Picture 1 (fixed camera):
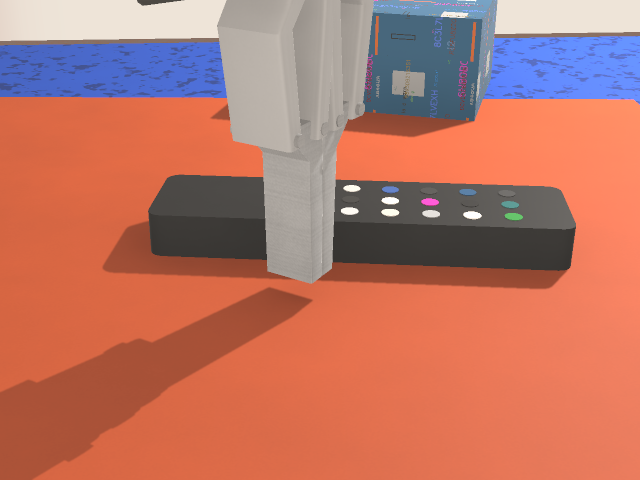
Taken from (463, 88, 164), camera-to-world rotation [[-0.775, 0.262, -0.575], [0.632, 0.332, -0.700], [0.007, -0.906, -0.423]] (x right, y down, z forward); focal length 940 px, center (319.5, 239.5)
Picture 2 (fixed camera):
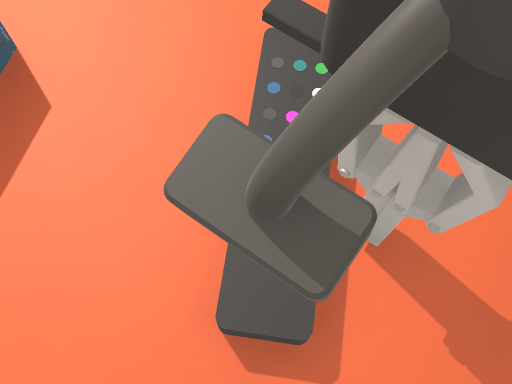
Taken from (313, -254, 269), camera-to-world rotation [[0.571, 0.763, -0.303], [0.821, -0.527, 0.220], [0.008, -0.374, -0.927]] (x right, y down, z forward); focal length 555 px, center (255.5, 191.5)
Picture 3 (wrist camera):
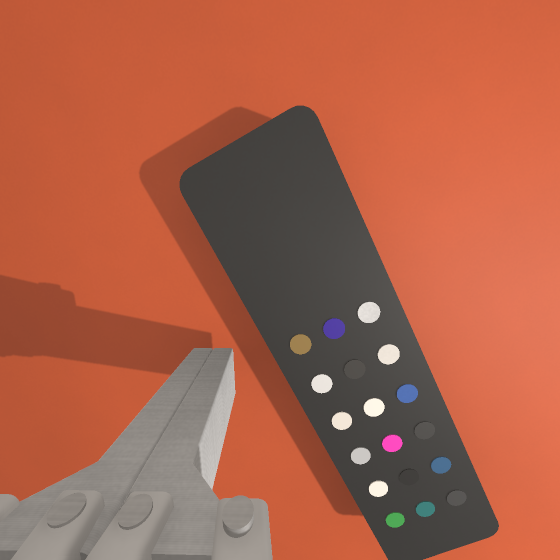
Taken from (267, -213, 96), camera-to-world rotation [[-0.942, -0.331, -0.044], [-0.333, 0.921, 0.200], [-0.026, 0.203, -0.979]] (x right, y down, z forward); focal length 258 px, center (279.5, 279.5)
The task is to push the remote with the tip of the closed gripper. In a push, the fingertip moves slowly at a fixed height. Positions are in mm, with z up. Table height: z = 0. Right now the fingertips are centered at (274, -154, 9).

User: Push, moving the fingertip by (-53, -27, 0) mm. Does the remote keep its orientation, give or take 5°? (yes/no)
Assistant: no

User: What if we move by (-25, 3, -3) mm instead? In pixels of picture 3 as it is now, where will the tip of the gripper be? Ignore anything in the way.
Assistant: (274, 394)

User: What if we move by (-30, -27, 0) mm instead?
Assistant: (314, 333)
